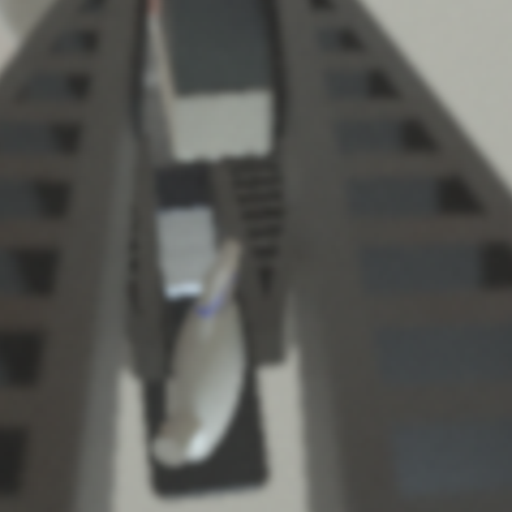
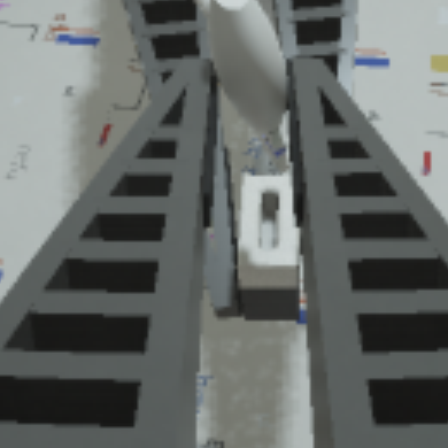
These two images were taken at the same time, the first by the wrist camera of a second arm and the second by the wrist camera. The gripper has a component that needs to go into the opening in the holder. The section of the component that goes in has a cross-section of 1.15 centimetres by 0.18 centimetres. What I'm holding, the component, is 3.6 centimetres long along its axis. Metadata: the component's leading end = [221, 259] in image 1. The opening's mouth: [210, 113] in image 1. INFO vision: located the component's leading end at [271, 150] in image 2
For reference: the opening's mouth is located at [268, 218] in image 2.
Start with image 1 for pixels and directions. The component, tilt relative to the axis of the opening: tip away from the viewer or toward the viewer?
Away
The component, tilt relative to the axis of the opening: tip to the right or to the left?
Right
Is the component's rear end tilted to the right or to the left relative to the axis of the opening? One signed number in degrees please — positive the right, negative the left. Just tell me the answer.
-6.7
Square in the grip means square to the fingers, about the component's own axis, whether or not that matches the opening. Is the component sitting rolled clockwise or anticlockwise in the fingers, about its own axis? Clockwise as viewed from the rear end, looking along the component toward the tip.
Anticlockwise
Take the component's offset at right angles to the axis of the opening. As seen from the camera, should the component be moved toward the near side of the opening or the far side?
near
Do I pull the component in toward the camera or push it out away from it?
Pull it in toward the camera, 3 mm.
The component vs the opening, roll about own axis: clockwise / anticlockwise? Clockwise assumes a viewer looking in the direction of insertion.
Anticlockwise
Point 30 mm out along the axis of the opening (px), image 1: [212, 293]
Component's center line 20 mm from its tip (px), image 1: [206, 368]
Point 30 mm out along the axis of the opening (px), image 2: [261, 124]
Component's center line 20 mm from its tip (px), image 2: [250, 68]
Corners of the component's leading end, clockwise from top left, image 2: [253, 132], [262, 128], [289, 170], [280, 174]
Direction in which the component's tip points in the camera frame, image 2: [0.16, 0.69, 0.71]
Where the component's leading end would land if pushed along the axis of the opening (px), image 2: [276, 230]
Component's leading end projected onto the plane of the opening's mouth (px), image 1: [219, 102]
